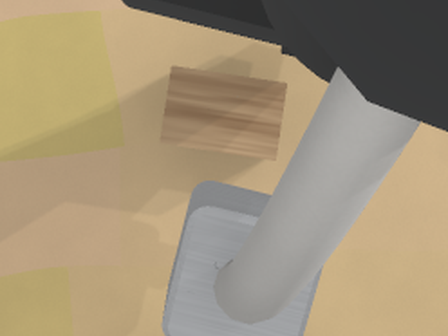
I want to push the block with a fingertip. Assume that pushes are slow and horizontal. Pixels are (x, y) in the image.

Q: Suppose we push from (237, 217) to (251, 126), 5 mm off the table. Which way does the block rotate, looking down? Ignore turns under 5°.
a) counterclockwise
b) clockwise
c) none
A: a
